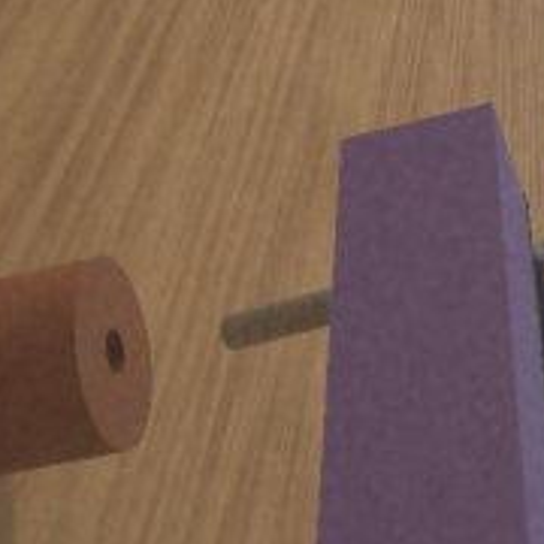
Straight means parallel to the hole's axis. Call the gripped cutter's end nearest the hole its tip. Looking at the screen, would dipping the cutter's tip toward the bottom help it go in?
No
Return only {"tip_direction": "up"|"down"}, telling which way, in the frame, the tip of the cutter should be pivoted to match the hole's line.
{"tip_direction": "up"}
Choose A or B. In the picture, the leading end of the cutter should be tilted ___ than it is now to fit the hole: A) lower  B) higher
B
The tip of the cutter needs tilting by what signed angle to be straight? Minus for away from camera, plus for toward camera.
+10°
